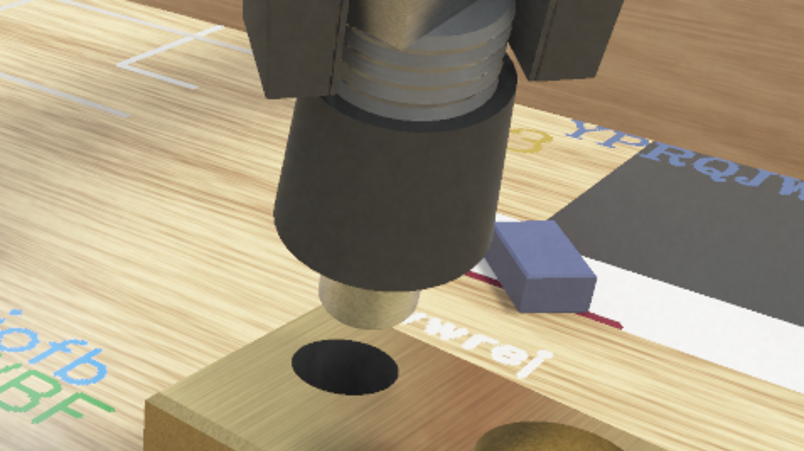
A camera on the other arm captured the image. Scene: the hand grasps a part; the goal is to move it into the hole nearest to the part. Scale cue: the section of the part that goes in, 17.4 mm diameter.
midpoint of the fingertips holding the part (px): (414, 45)
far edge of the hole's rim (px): (348, 339)
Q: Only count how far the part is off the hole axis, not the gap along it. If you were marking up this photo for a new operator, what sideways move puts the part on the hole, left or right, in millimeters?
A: Left, 2 mm
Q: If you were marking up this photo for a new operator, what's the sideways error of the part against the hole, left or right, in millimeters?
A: Right, 2 mm
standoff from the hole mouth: 17 mm
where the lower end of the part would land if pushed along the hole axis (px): (355, 379)
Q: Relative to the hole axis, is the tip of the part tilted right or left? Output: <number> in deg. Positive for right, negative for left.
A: -1
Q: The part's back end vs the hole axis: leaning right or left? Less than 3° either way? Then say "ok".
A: ok
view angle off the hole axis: 59°
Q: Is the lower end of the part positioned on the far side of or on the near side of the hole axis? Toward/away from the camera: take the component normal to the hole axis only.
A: near side
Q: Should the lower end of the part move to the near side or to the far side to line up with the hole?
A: far side
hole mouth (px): (344, 366)
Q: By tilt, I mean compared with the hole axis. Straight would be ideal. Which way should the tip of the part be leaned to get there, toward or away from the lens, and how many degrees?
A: Toward the lens, 15°
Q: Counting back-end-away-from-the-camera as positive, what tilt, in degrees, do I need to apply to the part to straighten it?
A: 15 degrees
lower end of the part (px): (367, 296)
